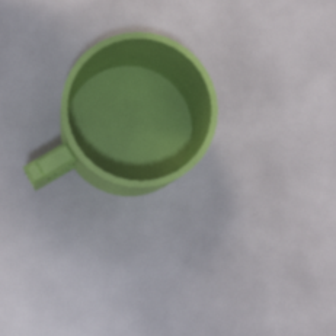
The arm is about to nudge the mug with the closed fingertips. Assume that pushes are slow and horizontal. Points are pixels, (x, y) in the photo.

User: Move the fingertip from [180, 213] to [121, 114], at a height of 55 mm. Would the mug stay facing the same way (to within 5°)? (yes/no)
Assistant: yes
